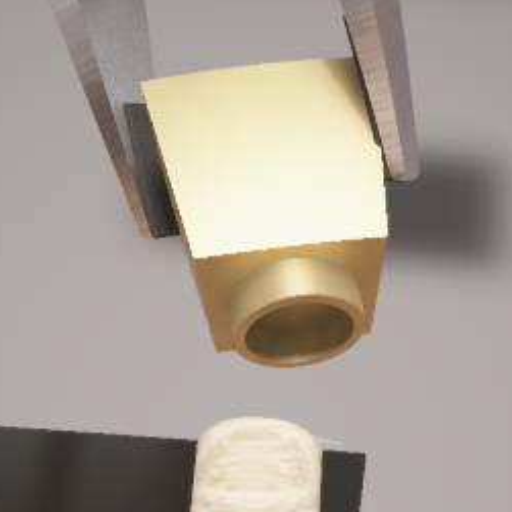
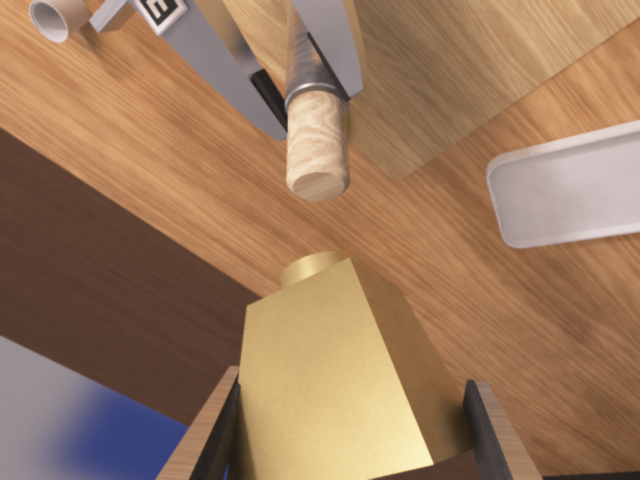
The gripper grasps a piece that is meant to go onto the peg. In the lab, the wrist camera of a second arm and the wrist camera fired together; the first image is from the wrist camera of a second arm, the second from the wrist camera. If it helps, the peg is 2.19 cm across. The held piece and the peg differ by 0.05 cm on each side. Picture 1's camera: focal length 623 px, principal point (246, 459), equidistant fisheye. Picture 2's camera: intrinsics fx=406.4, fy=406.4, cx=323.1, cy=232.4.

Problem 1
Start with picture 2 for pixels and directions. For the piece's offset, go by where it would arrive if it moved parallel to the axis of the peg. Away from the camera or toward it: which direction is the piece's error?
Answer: Away from the camera.

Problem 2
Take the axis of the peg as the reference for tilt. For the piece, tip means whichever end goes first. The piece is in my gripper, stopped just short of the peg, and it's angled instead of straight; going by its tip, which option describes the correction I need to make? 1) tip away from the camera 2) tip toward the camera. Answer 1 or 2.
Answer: 2

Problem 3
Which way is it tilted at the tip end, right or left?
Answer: left

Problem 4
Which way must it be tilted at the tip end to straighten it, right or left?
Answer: right

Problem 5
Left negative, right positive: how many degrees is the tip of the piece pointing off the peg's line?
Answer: -10.9°
